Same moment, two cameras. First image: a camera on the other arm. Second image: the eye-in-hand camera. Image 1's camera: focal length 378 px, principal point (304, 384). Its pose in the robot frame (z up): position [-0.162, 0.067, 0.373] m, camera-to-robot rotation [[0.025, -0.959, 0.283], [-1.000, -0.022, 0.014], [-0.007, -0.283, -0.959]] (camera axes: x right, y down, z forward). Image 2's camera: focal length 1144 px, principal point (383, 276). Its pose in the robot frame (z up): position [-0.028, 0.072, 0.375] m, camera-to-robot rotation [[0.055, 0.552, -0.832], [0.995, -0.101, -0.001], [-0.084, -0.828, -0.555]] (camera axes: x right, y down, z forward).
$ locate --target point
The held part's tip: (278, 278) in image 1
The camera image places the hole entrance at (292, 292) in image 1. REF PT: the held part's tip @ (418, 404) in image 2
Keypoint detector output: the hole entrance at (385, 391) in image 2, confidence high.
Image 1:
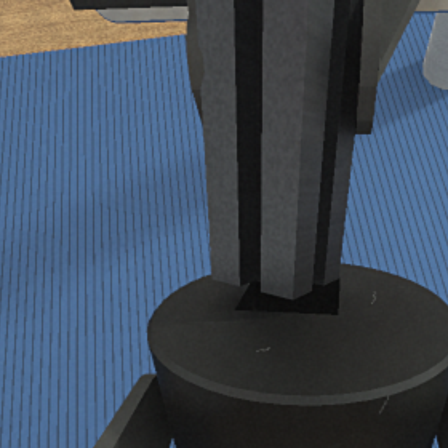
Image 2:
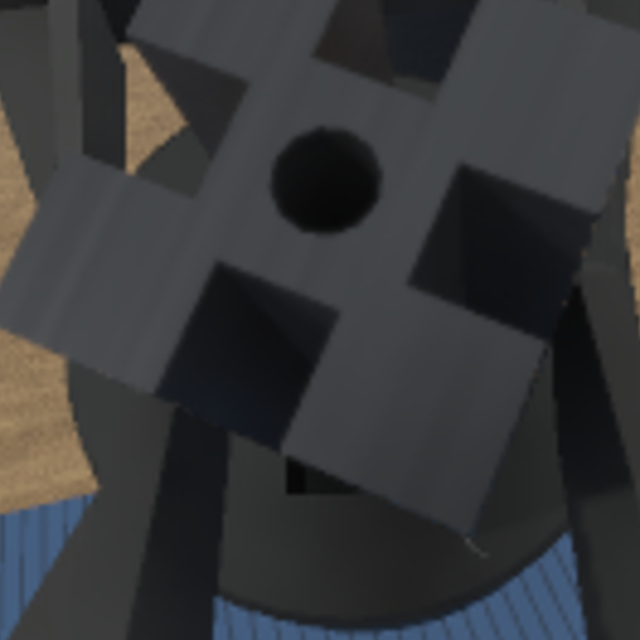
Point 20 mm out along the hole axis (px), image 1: (291, 190)
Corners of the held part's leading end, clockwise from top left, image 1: (211, 279), (266, 263), (338, 278), (292, 299)
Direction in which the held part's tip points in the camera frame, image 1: [-0.07, 0.86, 0.51]
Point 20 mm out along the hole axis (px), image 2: (378, 341)
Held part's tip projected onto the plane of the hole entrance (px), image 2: (418, 408)
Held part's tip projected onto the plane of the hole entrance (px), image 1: (278, 288)

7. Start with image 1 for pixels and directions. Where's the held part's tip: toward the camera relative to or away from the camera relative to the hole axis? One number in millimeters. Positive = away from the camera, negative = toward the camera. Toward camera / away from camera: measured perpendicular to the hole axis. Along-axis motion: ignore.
+2.3

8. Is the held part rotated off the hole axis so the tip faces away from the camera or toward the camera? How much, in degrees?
Toward, 4.7°

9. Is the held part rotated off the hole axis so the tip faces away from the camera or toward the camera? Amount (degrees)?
Toward, 4.7°

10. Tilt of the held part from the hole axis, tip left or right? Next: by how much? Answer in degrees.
Left, 3.4°

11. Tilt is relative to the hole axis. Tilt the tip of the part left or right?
Right

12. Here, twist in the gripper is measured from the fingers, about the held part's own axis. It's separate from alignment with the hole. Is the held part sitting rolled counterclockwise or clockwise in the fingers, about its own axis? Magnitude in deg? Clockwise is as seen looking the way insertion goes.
Clockwise, 24.9°

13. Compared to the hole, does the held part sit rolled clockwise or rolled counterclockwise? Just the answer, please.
Clockwise

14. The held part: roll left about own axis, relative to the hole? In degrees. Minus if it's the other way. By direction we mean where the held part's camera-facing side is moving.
+25.2

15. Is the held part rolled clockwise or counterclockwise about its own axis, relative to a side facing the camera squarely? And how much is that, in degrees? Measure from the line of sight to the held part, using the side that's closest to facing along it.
Clockwise, 33.2°

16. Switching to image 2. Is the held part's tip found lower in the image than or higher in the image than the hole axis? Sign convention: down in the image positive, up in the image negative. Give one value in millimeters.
+1.8
